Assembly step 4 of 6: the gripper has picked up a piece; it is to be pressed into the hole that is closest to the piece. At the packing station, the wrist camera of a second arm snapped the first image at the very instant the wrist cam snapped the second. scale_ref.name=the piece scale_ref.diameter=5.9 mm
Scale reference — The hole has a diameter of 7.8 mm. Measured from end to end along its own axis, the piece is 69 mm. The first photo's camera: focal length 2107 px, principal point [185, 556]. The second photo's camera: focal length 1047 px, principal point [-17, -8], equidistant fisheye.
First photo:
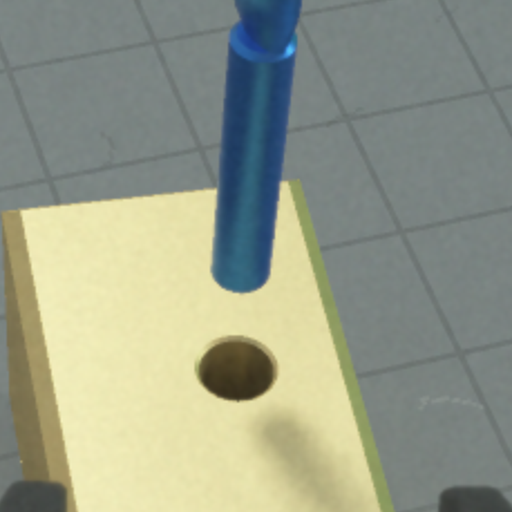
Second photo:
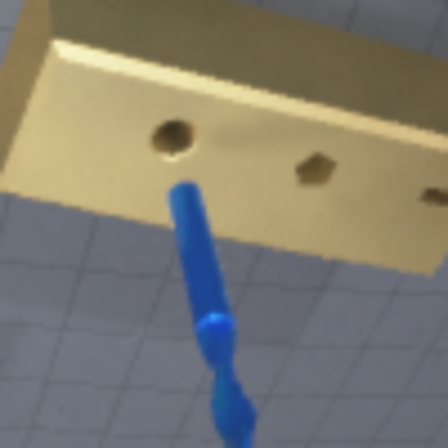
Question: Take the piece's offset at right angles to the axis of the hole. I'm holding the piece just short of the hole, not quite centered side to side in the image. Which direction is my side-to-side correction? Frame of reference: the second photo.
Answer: Rightward.
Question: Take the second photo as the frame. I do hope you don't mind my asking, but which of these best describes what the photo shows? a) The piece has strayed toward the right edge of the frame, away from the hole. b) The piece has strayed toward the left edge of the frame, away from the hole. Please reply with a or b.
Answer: b
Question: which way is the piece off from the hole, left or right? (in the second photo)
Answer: left
